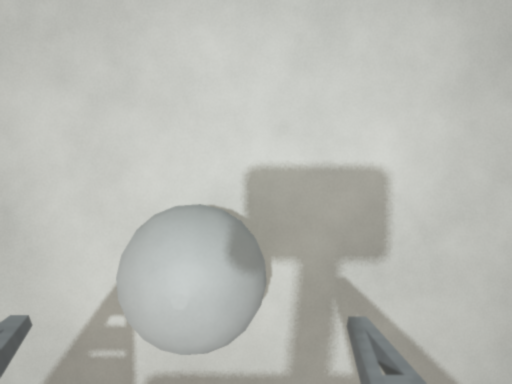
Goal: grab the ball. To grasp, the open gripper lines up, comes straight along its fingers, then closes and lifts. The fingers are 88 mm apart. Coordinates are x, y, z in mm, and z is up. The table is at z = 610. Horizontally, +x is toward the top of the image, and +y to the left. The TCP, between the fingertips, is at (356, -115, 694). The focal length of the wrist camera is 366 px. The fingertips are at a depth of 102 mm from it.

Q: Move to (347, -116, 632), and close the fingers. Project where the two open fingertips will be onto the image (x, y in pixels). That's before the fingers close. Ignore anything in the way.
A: (117, 282) and (314, 283)

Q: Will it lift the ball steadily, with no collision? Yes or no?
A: Yes
